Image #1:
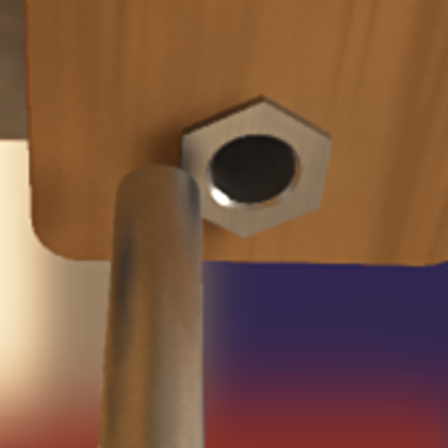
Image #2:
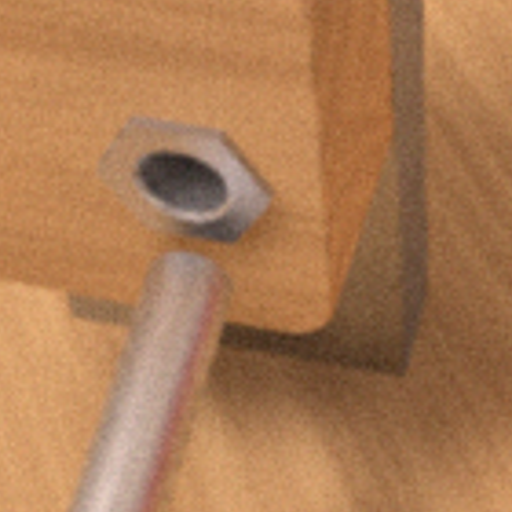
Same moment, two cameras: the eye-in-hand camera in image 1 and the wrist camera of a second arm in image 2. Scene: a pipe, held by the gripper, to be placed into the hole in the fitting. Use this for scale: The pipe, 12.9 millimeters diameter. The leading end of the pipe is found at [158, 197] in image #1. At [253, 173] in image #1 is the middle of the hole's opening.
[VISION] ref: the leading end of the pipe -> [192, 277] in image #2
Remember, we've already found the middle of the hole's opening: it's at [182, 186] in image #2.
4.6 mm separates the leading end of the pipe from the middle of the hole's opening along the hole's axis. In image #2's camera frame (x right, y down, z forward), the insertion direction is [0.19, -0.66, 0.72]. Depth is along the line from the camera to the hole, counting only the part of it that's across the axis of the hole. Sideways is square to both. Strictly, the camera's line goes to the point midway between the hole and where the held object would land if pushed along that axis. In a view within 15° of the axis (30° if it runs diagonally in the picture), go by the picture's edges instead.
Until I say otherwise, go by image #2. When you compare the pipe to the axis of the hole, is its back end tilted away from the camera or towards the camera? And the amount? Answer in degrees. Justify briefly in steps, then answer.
If it were straight, the pipe would be seen about 57° from end-on
It's seen about 60° from end-on
Its back end leans 60 - 57 = 3° away from the camera, so its leading end points towards the camera
Answer: Away, 3 degrees
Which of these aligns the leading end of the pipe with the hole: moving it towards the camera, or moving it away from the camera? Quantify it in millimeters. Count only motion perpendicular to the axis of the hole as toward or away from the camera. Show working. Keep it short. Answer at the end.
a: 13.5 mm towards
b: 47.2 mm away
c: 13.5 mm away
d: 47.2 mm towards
Image #2: leading end at [192, 277], hole at [182, 186]
Image #1: leading end at [158, 197], hole at [253, 173]
Let g be the gap along the axis, d the offset away from image #2's camera, and s the offset to the right in image #2
s ≈ 6.5 mm
In image #2 it looks 11.7 mm out along the axis: 0.81 g + 0.59 d - 0.01 s = 11.7
In image #1 it looks 0.7 mm out along the axis: 0.61 g - 0.47 d + 0.64 s = 0.7
Solving: g = 4.7 mm, d = 13.5 mm
Answer: a
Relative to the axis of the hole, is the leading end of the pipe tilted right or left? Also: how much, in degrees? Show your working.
Leading end at [192, 277]
30 mm back along its center line: [132, 464]
If it were straight, that would be at [119, 454]
The difference has a component of 15.6 px right
At about 7.45 px/mm, that's 15.6 / 7.45 = 2.1 mm
Its back end leans asin(2.1 / 30) = 4° that way, so its leading end points left
Answer: Left, 4 degrees
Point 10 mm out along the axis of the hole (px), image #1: [262, 213]
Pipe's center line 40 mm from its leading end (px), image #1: [152, 404]
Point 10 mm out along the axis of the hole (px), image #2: [158, 240]
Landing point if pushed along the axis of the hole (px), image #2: [202, 253]
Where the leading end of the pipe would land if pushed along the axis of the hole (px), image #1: [156, 179]
